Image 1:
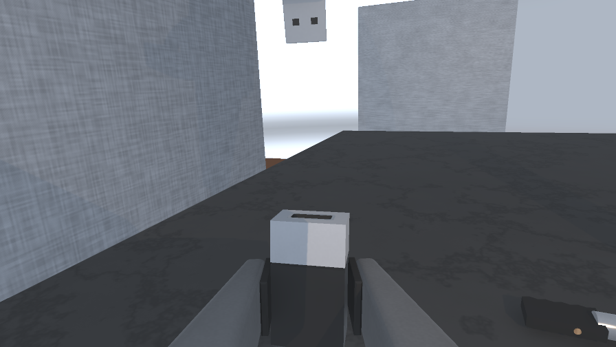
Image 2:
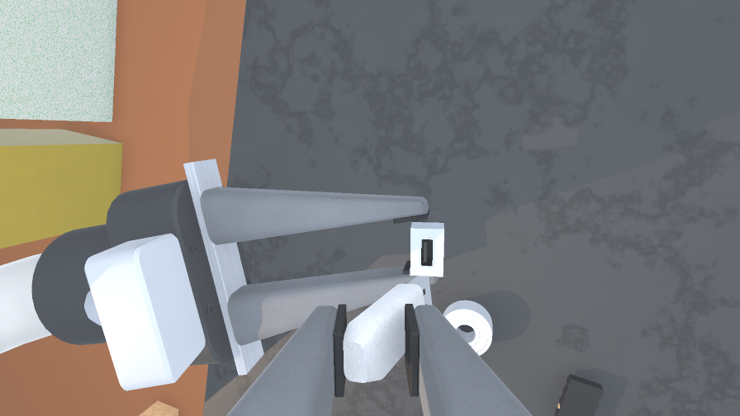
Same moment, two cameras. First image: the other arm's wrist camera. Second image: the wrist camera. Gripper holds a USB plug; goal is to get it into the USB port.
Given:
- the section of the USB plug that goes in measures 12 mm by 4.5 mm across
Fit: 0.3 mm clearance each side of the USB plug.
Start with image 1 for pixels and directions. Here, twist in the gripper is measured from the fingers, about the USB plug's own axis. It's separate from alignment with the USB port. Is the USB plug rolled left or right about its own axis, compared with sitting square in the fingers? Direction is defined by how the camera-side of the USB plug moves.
right
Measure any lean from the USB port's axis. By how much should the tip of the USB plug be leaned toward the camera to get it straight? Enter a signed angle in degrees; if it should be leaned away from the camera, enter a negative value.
19°
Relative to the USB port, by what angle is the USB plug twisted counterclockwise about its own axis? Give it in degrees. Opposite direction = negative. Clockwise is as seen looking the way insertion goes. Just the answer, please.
8
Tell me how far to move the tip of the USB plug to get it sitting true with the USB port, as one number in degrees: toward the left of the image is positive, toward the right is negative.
4°
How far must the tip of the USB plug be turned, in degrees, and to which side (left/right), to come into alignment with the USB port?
4 degrees, left
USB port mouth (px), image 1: (311, 216)
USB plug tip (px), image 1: (306, 41)
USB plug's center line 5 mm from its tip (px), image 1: (305, 23)
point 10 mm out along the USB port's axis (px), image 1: (311, 185)
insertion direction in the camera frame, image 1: [-0.01, 0.99, 0.12]
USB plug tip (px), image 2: (424, 293)
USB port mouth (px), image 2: (427, 252)
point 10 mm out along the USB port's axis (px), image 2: (426, 259)
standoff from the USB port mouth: 53.1 mm
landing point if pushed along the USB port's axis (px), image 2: (427, 248)
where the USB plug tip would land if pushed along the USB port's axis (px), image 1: (305, 216)
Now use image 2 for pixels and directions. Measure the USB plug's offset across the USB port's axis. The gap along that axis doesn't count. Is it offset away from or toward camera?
Toward
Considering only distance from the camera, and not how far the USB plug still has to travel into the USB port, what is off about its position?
It is too close to the camera
